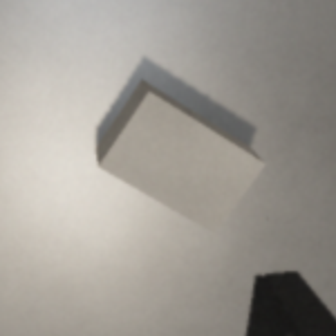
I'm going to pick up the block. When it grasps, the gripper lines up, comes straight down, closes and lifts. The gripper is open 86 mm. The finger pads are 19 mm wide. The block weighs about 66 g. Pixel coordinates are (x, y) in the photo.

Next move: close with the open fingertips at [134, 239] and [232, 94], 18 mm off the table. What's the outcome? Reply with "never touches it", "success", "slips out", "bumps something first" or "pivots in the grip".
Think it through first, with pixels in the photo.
Way in: clear.
The fingers overlap it by 7 mm from their tips.
Width at the pads: 42 mm
Once gripped, the pads press on it head-on.
Weight: about 66 g
Center of mass: [179, 157], 3 mm horizontally from the middle of where it's gripped
The pads can hold that.
Answer: success
